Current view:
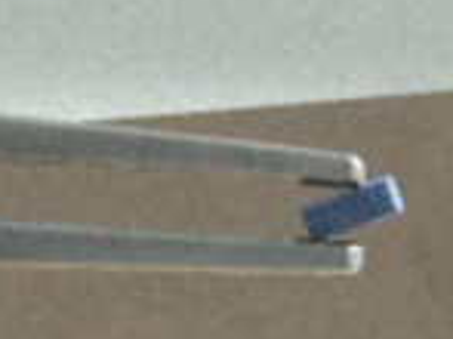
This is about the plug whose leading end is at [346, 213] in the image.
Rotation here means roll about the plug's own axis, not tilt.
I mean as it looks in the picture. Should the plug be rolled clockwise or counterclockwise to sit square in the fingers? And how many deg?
Clockwise, 22°
